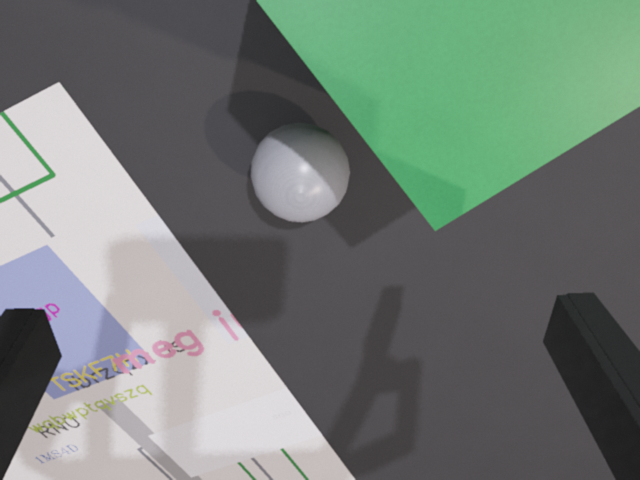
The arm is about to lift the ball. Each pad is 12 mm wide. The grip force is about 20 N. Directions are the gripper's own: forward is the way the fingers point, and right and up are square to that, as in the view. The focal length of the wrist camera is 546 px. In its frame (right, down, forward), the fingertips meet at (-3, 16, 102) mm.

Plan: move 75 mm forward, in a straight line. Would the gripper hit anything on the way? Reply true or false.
false

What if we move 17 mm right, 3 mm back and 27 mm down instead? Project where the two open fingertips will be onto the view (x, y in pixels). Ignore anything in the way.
(165, 437) and (601, 422)
